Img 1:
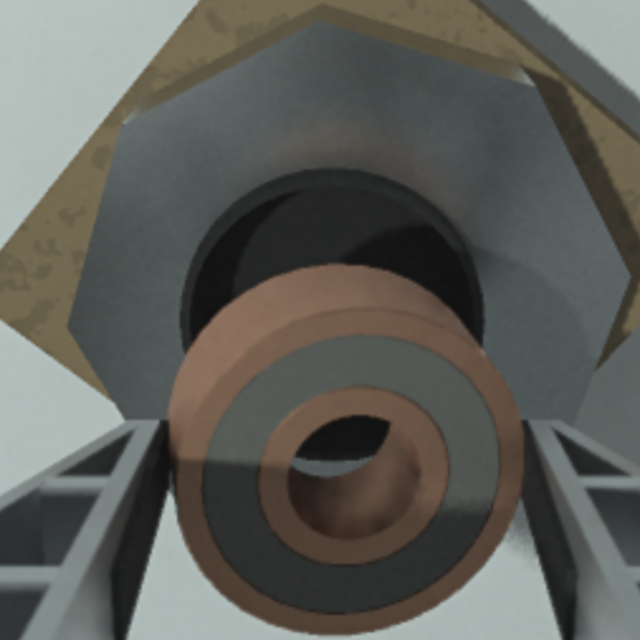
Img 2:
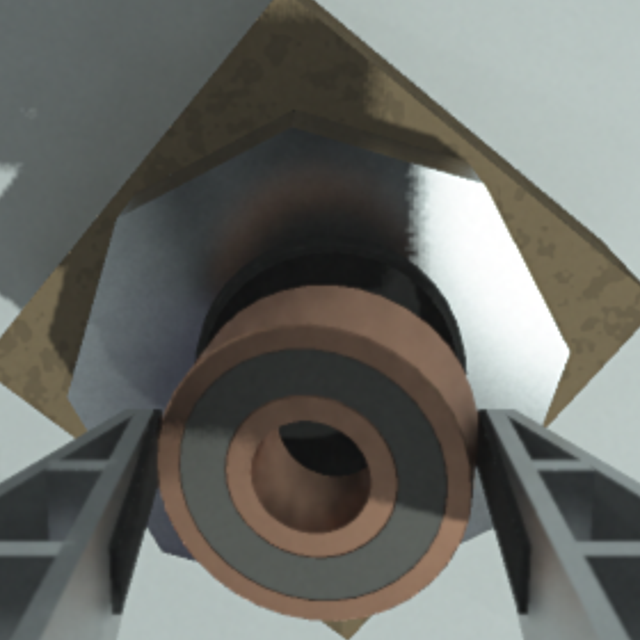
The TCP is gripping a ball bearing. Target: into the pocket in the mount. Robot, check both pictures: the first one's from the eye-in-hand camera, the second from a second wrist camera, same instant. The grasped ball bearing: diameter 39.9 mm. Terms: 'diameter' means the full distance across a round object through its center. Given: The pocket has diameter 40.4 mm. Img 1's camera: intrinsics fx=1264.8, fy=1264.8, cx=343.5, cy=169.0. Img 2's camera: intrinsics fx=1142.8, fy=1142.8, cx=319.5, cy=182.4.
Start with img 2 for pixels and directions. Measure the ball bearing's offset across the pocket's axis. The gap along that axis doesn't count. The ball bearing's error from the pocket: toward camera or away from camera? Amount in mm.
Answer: Toward camera, 3 mm.
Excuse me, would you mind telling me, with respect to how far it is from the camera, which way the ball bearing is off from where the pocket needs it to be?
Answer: Too near the camera
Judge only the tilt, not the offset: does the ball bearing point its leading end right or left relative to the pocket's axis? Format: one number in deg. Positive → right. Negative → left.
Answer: 10
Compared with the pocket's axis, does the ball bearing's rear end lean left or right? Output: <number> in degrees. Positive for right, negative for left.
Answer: -10
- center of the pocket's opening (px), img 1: (332, 324)
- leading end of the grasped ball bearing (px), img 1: (331, 419)
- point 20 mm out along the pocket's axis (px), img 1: (330, 382)
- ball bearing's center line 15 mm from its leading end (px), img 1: (353, 476)
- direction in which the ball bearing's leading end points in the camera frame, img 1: [-0.18, -0.23, 0.96]
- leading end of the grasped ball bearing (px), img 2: (331, 425)
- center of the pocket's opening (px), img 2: (330, 375)
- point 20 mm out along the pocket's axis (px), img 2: (331, 428)
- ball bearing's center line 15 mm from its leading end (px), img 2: (311, 476)
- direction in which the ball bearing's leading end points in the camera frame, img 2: [0.18, -0.22, 0.96]
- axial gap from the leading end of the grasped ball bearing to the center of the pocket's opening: 25 mm
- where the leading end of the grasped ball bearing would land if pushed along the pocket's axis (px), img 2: (329, 359)
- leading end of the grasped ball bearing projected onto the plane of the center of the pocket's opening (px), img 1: (332, 341)
